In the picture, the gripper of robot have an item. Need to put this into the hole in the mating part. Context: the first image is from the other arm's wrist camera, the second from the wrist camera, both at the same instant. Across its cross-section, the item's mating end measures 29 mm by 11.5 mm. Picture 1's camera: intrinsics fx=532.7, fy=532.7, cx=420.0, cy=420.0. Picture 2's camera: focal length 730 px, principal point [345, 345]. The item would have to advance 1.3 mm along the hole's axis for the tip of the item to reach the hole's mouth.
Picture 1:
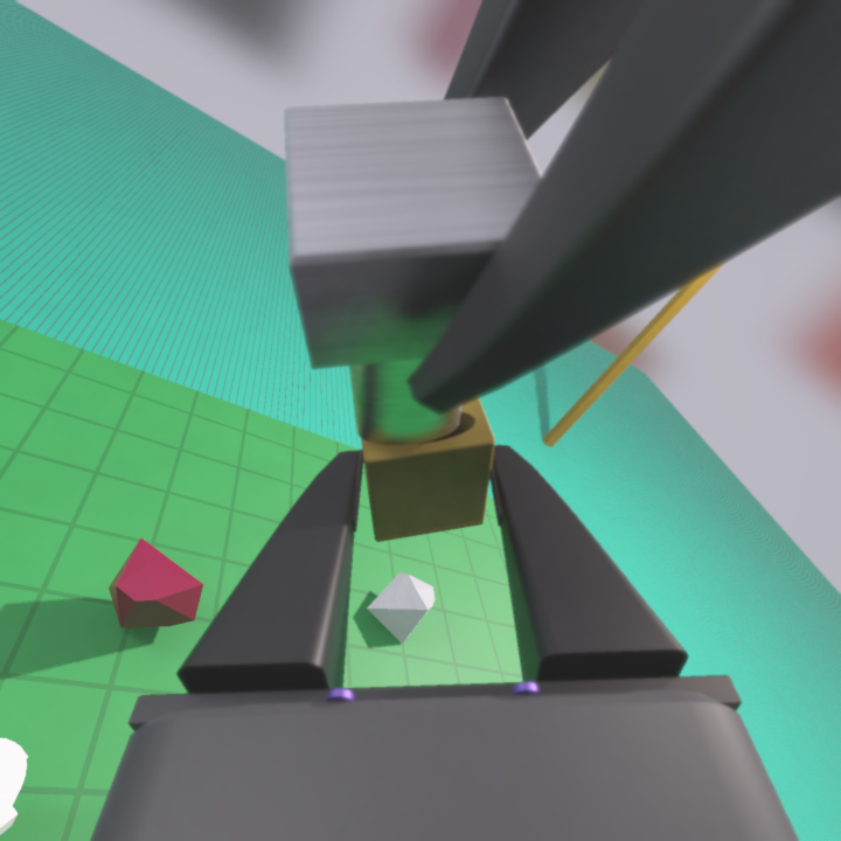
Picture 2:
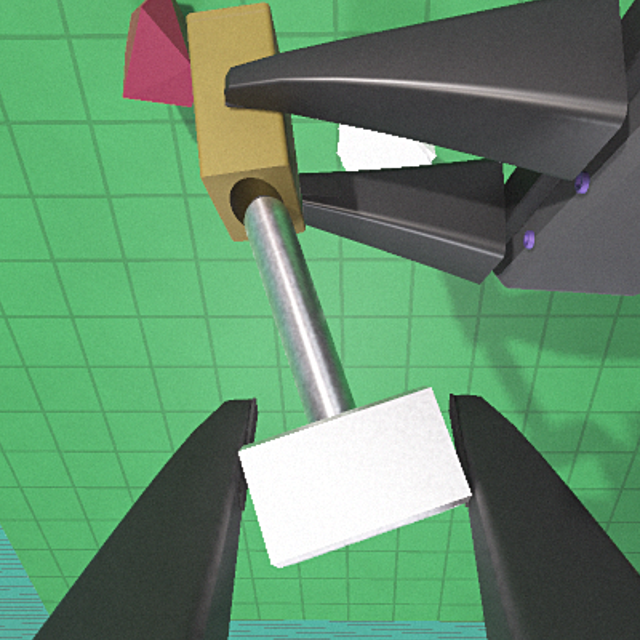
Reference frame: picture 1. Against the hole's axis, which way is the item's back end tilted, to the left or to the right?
right
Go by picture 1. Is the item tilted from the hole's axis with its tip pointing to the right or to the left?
left
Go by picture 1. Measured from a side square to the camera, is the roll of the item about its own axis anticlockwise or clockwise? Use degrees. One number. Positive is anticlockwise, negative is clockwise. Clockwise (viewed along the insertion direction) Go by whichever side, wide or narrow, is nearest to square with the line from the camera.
9
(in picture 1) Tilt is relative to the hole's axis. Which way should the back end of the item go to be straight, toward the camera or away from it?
Away from the camera, by 11°.
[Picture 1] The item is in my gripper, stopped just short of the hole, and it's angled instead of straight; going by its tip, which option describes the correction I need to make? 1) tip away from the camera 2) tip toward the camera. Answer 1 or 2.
2
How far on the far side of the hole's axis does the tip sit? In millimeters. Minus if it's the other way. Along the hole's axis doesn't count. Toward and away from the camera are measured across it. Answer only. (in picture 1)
-2.0
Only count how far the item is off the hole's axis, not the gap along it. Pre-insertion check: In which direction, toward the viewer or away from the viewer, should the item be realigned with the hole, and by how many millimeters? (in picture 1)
Away from the viewer, 2.0 mm
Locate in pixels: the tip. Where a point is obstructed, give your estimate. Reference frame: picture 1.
[408, 428]
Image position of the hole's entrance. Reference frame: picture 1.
[424, 426]
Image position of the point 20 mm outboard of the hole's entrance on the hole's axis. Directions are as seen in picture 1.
[424, 374]
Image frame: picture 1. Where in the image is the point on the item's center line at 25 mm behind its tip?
[409, 374]
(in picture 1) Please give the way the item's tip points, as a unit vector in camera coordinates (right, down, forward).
[-0.03, 0.54, 0.84]
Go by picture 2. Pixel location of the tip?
[266, 220]
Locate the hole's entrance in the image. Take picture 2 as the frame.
[258, 207]
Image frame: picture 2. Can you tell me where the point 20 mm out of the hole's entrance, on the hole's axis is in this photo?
[266, 285]
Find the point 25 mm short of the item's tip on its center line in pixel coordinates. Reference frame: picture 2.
[297, 311]
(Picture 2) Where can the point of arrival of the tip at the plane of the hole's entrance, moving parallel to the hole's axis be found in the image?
[266, 215]
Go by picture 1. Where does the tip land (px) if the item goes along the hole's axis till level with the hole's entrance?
[408, 432]
